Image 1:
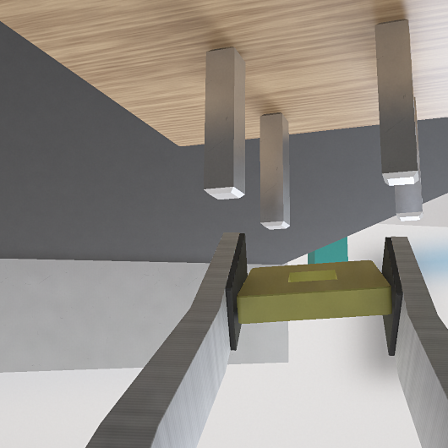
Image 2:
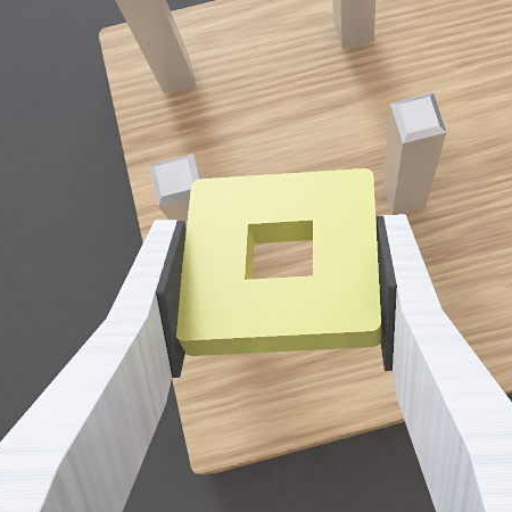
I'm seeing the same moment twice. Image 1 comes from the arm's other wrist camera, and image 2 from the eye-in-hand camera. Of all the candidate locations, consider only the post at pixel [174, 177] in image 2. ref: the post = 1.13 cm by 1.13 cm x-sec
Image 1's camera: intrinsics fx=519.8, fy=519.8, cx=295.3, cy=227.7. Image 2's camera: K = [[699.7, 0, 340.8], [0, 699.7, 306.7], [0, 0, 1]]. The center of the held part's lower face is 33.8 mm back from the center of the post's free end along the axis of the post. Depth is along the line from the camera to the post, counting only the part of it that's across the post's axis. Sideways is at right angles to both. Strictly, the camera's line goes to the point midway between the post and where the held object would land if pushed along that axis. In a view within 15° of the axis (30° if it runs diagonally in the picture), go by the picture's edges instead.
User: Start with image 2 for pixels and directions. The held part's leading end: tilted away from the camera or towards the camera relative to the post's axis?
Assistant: Towards

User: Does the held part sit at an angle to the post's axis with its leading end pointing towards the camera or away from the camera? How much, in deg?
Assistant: 17° towards

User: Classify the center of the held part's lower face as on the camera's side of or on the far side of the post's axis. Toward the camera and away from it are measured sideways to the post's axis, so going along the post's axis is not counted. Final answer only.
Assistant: Camera's side

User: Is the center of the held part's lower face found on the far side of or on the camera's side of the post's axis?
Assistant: Camera's side

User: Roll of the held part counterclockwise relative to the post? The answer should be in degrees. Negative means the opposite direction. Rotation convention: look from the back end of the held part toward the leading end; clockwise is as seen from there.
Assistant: -13

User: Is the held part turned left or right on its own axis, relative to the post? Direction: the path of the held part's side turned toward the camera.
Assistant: Left

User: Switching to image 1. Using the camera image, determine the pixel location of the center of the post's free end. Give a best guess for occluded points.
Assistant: (401, 181)

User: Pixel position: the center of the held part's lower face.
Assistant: (312, 275)

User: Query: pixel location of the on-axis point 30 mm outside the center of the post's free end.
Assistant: (406, 272)

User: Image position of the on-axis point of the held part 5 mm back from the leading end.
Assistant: (313, 295)

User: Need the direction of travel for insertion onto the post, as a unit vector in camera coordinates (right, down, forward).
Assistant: [-0.01, -0.98, 0.19]

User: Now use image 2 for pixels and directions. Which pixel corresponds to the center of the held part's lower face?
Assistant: (284, 268)

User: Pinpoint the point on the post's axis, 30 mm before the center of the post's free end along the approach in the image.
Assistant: (136, 118)

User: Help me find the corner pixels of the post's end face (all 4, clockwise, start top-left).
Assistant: (154, 166), (187, 158), (194, 188), (161, 196)

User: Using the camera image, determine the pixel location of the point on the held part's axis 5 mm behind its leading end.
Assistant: (280, 253)

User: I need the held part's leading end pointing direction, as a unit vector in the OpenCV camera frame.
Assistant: [0.08, 0.49, 0.87]

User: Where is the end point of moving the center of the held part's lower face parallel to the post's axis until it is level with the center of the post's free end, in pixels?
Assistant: (298, 307)

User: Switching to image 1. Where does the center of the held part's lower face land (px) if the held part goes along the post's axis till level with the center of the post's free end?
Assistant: (309, 149)
